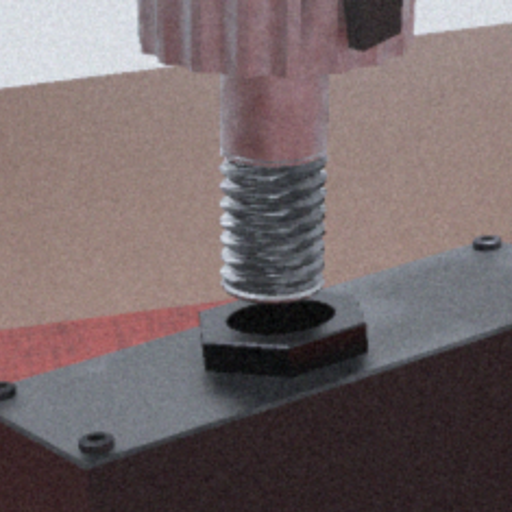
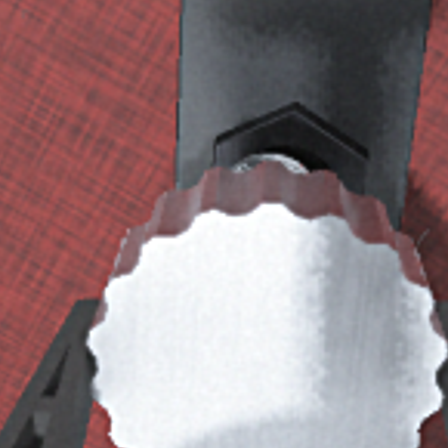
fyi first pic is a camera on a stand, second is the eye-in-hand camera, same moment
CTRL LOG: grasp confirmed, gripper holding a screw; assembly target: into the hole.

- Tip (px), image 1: (272, 286)
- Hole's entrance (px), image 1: (280, 316)
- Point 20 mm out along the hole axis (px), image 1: (272, 209)
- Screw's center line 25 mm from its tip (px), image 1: (273, 152)
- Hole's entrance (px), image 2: (286, 194)
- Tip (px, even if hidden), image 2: (267, 198)
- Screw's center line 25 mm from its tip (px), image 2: (267, 255)
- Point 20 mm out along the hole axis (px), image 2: (276, 239)
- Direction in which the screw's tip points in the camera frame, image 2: [0.02, -0.35, 0.94]
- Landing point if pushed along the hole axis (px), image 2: (270, 188)
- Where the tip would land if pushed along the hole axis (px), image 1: (274, 311)

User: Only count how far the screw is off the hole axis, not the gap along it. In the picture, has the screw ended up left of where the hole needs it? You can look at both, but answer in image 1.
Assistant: Yes

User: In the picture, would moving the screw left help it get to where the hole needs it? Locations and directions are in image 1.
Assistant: No

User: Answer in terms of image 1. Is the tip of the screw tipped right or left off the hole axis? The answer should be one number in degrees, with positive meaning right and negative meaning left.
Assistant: -5.0

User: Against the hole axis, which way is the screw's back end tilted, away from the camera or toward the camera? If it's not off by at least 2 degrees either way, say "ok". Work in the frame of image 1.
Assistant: Toward

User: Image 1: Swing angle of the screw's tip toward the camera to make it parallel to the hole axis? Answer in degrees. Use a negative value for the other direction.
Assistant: +3.8

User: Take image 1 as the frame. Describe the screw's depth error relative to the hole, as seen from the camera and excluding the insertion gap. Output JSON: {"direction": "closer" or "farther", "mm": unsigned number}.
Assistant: {"direction": "farther", "mm": 3}

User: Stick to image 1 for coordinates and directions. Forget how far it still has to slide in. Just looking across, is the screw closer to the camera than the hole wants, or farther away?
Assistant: farther away
